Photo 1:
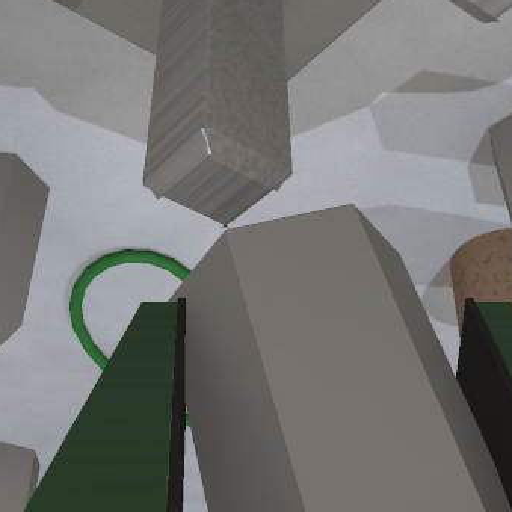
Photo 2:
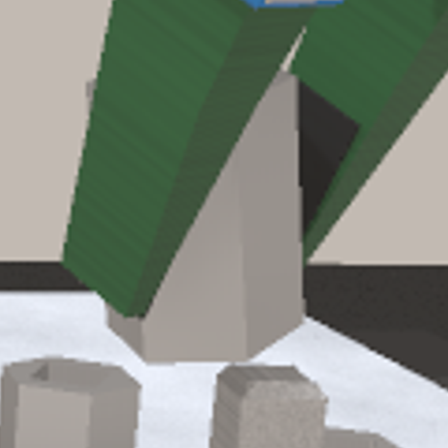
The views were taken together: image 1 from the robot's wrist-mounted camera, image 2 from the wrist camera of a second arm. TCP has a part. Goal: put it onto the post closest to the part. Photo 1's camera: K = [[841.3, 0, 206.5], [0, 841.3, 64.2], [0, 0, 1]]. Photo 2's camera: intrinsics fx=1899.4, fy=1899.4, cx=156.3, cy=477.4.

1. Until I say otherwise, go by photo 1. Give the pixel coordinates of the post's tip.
(216, 192)
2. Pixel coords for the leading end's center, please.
(284, 276)
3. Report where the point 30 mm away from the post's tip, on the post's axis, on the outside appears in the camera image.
(209, 473)
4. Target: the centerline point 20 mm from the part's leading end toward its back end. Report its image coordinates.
(343, 456)
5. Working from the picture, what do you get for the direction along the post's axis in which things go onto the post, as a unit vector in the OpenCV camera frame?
[0.03, -0.69, 0.72]
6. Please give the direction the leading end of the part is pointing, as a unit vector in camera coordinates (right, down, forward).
[-0.22, -0.68, 0.70]
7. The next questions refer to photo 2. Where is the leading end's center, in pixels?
(204, 326)
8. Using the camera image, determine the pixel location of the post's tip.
(273, 373)
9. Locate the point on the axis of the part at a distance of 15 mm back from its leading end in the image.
(198, 224)
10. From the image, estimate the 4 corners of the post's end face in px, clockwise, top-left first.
(226, 362), (295, 363), (321, 384), (249, 382)
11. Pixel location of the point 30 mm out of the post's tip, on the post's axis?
(298, 158)
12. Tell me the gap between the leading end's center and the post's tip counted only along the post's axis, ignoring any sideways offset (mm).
6 mm
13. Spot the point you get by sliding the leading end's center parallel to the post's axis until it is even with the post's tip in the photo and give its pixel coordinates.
(200, 369)
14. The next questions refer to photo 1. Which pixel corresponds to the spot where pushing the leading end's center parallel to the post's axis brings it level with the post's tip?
(282, 230)
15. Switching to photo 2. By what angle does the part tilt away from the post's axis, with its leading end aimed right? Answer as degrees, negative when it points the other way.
+9
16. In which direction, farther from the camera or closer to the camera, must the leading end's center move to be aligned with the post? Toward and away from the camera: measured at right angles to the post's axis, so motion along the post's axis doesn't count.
Farther
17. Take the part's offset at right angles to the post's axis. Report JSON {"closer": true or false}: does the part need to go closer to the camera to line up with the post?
{"closer": false}
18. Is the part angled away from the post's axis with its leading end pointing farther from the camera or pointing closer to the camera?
Farther
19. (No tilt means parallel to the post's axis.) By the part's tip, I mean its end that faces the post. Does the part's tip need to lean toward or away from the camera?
It needs to lean toward the camera.
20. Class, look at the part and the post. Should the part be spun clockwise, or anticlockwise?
clockwise
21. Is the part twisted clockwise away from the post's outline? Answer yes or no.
No
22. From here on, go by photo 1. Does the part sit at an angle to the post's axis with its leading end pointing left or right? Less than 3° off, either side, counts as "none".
Left
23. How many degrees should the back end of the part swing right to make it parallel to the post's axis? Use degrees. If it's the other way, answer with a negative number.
-14
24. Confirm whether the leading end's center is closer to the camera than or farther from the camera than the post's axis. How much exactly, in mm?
Farther, 7 mm
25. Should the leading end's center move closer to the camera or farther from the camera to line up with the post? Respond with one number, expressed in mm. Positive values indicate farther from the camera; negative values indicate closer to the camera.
-7
